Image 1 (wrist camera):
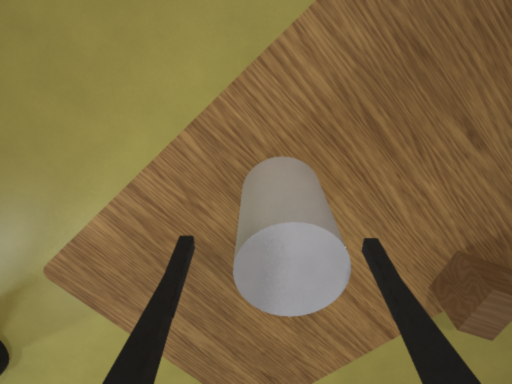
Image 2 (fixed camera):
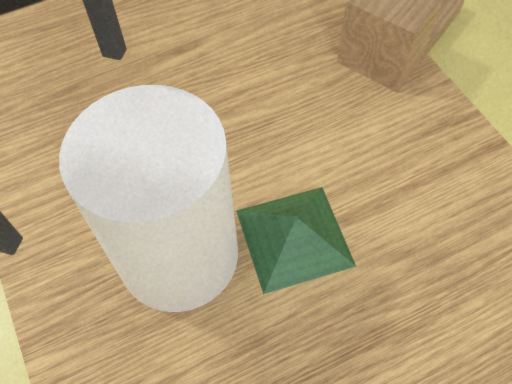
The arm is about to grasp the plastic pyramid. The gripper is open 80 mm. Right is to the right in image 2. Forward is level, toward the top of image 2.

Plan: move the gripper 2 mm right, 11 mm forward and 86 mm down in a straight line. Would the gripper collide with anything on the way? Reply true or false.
false
